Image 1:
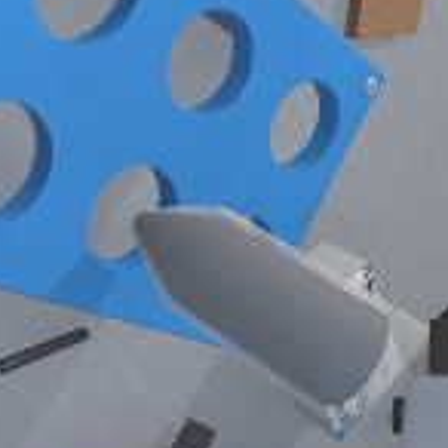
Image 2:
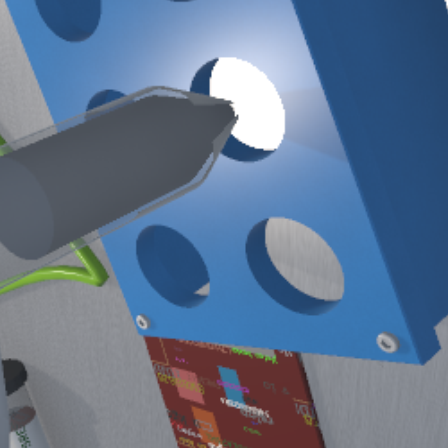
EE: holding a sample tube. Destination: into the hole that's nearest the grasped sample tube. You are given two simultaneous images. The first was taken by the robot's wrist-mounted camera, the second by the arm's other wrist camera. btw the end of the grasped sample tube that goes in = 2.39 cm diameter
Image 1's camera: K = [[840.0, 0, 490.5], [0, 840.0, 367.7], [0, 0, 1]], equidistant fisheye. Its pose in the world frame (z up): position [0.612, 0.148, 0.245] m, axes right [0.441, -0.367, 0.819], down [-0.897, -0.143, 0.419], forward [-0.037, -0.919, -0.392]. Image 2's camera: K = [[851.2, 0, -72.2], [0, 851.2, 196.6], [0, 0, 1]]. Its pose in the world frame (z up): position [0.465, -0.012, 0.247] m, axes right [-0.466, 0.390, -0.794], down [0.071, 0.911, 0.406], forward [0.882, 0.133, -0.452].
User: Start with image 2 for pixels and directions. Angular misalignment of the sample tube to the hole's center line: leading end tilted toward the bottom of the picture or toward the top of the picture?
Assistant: down
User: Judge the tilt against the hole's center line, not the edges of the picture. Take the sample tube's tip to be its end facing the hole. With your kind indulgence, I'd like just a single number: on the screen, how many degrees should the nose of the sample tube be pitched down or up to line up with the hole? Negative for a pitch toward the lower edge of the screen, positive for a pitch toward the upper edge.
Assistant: +3°
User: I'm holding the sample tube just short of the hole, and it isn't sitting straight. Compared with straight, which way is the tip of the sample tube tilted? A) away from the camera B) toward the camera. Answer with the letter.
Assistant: A
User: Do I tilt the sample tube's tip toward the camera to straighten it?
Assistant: Yes.
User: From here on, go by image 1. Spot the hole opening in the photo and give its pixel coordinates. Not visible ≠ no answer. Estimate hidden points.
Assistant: (134, 219)
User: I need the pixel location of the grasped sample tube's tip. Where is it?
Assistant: (140, 220)
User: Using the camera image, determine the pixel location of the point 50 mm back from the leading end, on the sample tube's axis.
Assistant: (297, 322)
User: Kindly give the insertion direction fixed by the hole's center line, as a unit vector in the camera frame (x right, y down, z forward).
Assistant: [-0.82, -0.42, 0.39]
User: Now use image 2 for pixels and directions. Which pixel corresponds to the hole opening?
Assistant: (234, 110)
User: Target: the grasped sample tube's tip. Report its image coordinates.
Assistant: (227, 112)
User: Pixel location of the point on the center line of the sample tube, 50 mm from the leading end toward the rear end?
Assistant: (70, 183)
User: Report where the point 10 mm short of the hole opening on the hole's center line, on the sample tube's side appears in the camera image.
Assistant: (206, 127)
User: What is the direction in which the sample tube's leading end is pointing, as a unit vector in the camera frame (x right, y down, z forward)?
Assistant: [0.79, -0.33, 0.51]
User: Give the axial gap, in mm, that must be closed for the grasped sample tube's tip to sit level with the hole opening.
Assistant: 1.8 mm
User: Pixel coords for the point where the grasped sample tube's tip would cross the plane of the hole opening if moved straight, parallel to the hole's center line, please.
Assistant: (232, 109)
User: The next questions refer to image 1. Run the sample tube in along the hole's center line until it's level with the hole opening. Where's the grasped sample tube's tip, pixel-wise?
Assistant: (136, 218)
